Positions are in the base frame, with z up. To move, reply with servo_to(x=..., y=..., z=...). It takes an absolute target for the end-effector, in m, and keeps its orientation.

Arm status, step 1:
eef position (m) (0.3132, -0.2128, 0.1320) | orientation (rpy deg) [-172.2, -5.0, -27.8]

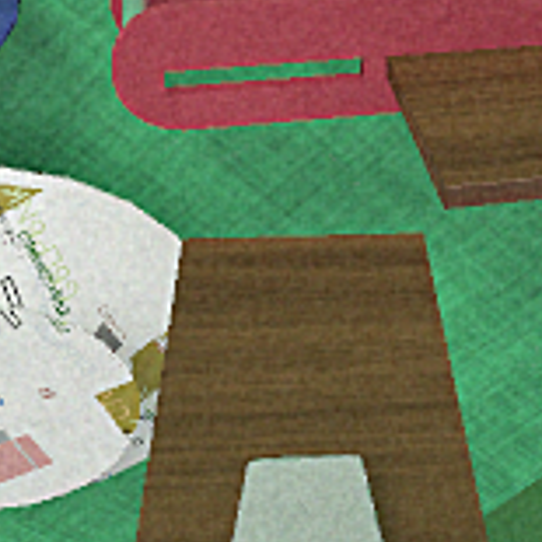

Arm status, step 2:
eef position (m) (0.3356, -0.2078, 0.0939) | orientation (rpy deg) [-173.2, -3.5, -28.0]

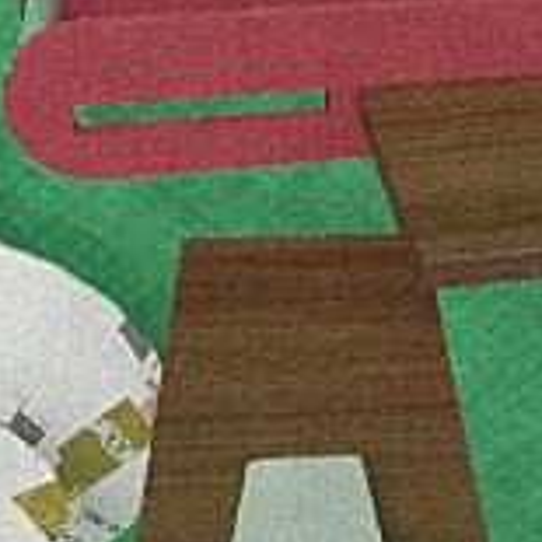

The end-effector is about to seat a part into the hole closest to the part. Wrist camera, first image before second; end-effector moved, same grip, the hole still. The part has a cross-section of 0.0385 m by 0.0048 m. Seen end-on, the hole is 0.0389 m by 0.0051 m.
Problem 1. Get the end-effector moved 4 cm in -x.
servo_to(x=0.2956, y=-0.2078, z=0.0939)
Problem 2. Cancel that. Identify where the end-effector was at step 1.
(0.3132, -0.2128, 0.1320)
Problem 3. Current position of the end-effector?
(0.3356, -0.2078, 0.0939)
